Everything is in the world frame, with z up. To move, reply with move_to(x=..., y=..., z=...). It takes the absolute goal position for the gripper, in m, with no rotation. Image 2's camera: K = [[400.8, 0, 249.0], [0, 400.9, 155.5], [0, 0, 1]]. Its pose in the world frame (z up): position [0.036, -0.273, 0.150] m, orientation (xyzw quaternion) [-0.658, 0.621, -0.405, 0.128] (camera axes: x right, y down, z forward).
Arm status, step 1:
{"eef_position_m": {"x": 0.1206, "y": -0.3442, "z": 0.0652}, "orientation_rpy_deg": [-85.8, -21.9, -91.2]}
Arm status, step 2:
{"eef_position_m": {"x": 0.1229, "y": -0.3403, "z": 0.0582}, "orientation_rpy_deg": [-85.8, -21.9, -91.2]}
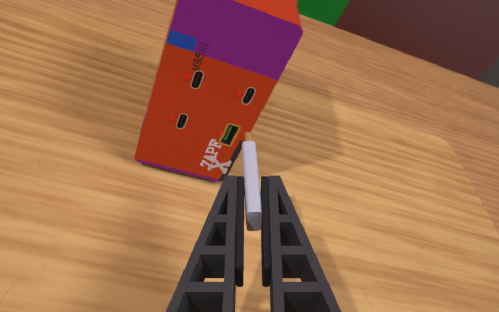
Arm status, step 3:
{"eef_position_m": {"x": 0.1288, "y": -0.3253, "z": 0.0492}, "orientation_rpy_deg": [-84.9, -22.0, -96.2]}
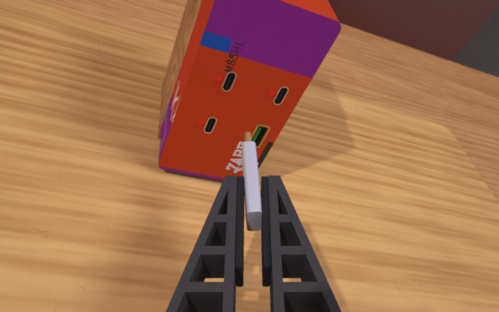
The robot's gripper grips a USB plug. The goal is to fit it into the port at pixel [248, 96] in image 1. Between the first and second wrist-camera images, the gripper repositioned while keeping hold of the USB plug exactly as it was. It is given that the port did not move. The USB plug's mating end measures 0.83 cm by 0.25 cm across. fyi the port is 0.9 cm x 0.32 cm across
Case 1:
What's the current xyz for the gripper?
{"x": 0.1288, "y": -0.3253, "z": 0.0492}
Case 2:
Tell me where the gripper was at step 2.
{"x": 0.1229, "y": -0.3403, "z": 0.0582}
